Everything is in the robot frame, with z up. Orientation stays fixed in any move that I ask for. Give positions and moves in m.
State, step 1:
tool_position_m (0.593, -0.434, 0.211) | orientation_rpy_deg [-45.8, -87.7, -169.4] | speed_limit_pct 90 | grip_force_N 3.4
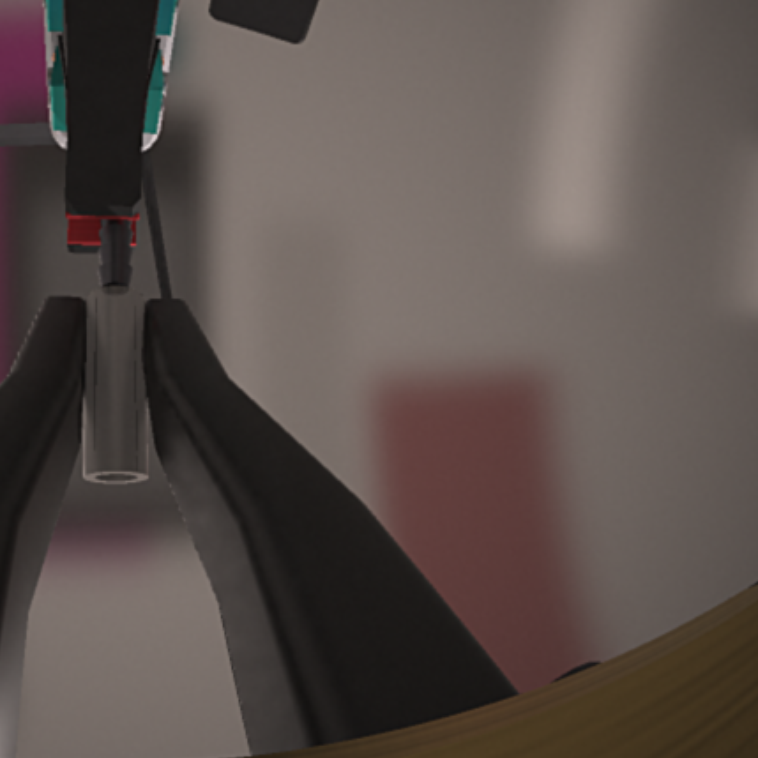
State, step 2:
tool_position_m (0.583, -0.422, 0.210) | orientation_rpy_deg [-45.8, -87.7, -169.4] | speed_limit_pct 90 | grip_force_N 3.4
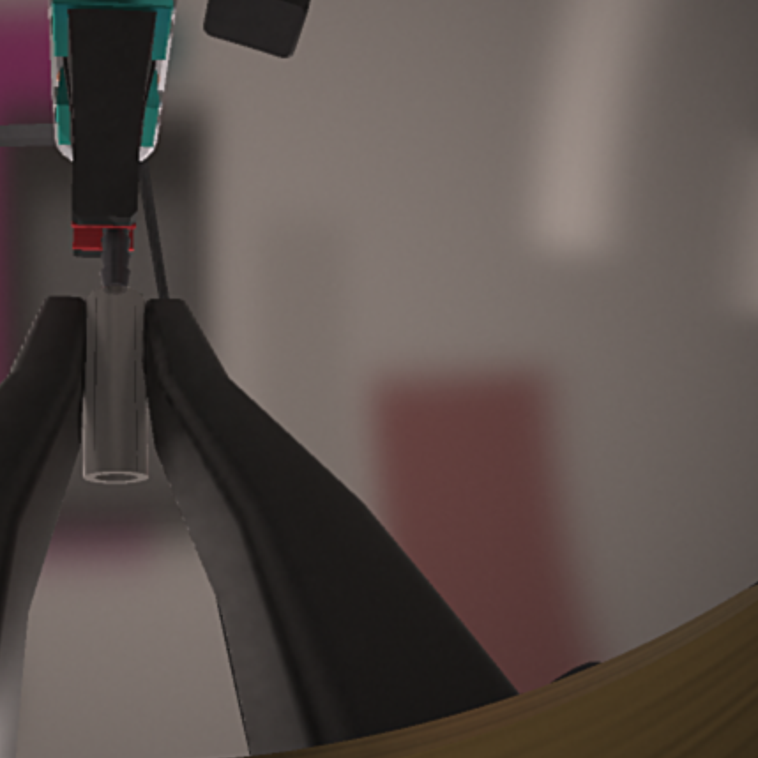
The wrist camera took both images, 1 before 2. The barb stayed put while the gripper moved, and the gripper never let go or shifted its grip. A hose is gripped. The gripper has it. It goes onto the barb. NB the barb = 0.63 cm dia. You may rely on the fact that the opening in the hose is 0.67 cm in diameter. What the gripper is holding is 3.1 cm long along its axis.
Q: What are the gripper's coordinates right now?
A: (0.583, -0.422, 0.210)
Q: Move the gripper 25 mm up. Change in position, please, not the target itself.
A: (0.000, 0.000, 0.025)
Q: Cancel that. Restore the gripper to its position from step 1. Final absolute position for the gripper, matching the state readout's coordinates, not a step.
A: (0.593, -0.434, 0.211)
